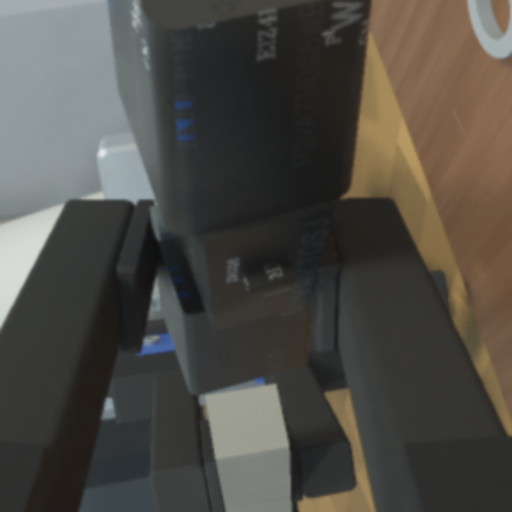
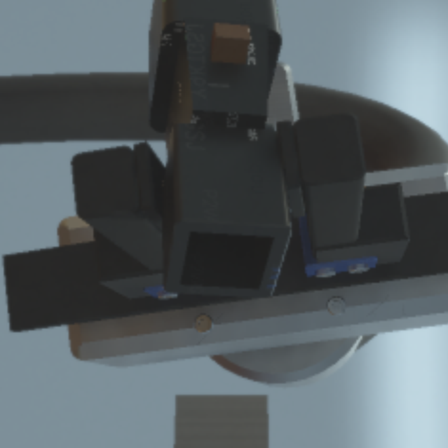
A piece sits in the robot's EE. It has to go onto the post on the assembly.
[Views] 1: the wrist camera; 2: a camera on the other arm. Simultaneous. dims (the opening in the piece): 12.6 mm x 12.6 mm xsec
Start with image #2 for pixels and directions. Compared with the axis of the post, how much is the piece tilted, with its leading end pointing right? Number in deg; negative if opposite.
3
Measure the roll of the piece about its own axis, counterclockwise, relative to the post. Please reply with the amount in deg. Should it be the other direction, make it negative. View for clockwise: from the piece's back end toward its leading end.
9
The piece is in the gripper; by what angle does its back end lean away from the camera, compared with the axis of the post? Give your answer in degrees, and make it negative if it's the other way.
-1
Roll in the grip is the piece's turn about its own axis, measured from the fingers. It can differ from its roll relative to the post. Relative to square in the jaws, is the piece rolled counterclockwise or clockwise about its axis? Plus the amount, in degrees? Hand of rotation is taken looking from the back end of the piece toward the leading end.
Counterclockwise, 18°
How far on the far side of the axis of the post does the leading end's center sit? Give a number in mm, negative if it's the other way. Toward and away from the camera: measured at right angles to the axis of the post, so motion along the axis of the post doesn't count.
-1.1
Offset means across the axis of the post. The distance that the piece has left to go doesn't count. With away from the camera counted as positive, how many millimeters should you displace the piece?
1.1 mm
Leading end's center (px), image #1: [232, 332]
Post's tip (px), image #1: [246, 421]
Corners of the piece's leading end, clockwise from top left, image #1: [158, 300], [269, 271], [310, 364], [191, 398]
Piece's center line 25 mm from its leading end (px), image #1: [230, 226]
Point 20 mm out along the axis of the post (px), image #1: [239, 363]
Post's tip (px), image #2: [222, 418]
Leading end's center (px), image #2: [225, 261]
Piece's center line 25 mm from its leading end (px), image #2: [218, 148]
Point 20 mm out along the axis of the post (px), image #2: [222, 304]
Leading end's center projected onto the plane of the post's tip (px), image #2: [225, 414]
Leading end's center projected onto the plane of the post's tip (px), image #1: [242, 415]
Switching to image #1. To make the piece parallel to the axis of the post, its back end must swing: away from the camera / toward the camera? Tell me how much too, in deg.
Toward, 1°
